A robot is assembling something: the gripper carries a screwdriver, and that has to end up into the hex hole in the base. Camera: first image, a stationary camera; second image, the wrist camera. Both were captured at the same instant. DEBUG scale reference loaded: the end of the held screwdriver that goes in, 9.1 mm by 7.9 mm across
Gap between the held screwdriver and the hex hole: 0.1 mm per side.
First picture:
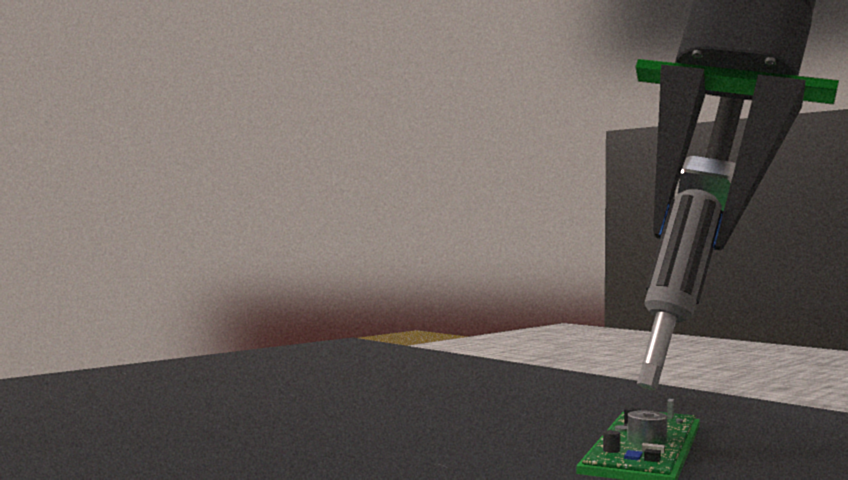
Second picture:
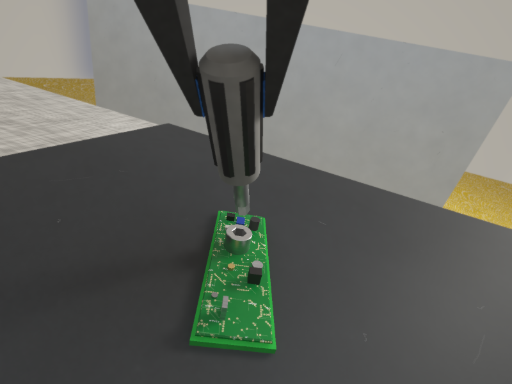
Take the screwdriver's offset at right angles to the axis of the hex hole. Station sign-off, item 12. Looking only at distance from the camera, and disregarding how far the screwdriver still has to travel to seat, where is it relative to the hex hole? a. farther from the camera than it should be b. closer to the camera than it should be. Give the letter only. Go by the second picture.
a
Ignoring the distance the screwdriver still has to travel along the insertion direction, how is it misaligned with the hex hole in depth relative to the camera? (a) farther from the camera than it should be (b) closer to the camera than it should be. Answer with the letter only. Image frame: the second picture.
a
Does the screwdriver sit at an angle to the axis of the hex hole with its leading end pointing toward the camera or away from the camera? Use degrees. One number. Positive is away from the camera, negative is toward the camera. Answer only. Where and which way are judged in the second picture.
25
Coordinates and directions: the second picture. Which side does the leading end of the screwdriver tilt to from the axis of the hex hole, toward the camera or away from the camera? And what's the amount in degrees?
away, 25 degrees
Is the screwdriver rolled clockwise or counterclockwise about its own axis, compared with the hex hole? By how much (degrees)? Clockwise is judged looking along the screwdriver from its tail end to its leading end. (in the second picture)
Unclear from this view: somewhere between 4 degrees clockwise and 25 degrees counterclockwise. I'd look again from closer, or from another side.
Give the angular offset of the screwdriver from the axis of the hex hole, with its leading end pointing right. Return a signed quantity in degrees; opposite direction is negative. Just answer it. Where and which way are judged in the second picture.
9
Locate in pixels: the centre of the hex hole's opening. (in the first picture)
(647, 414)
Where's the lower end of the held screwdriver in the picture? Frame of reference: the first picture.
(646, 387)
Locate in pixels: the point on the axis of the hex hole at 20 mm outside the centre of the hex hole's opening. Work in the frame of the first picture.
(647, 370)
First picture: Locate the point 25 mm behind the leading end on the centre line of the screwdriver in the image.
(661, 335)
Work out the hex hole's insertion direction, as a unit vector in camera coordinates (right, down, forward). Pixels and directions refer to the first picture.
[0.00, 1.00, 0.02]
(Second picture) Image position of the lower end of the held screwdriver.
(242, 210)
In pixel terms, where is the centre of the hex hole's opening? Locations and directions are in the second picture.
(239, 231)
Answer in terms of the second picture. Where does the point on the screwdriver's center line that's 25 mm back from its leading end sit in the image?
(240, 185)
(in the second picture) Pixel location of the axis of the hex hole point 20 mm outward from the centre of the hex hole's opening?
(244, 205)
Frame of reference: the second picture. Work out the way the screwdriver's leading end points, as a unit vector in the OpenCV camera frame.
[0.01, 0.62, 0.78]
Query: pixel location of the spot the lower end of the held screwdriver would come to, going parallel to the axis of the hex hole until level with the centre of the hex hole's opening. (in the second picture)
(239, 227)
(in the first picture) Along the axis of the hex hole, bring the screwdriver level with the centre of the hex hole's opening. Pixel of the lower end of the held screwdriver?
(646, 417)
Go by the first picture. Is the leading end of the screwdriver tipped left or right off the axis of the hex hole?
left
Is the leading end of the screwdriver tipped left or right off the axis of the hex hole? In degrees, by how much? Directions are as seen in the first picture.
left, 14 degrees
